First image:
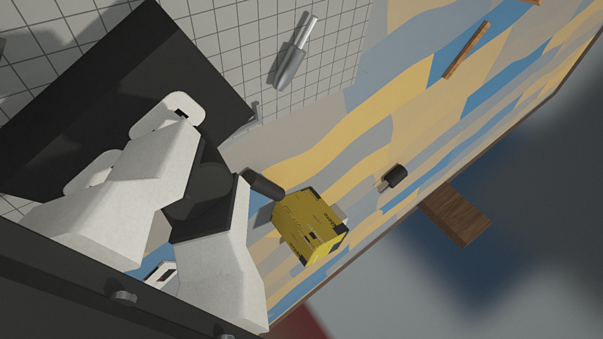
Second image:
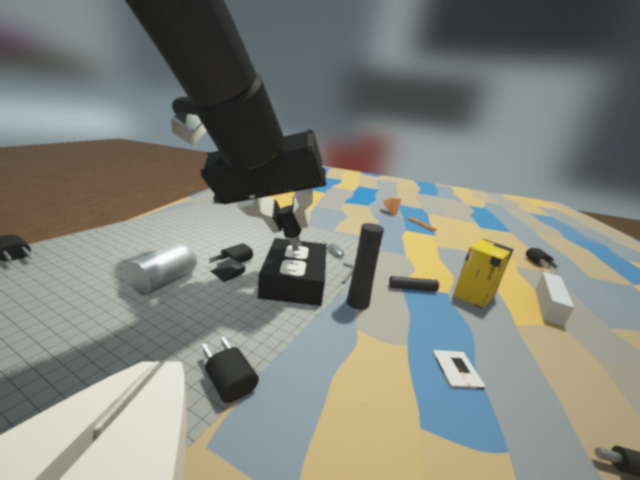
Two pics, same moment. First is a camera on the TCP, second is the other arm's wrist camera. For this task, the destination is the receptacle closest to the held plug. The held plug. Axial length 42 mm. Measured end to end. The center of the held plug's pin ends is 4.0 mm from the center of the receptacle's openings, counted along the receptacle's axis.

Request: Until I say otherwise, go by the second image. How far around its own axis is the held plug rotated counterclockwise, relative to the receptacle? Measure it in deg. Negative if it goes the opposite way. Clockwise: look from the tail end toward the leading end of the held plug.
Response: -4
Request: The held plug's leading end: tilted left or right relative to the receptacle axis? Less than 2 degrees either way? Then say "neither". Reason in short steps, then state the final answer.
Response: Leading end at (297,248)
30 mm back along its center line: (290,220)
If it were straight, that would be at (300,220)
The difference has a component of 9.9 px left
At about 1.04 px/mm, that's 9.9 / 1.04 = 9.5 mm
Its tail end leans asin(9.5 / 30) = 18° that way, so its leading end points right
=> Right
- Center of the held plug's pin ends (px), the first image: (173,131)
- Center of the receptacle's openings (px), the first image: (169,124)
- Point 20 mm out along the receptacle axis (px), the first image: (191,157)
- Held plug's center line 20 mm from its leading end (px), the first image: (183,156)
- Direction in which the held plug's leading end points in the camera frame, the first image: [-0.45, -0.52, 0.72]
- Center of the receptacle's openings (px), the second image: (297,251)
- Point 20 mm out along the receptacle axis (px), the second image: (298,233)
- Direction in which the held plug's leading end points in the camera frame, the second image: [0.21, 0.90, 0.38]
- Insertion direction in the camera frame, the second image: [-0.12, 0.91, 0.39]
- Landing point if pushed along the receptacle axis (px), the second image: (297,251)
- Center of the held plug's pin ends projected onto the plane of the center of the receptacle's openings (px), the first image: (169,125)
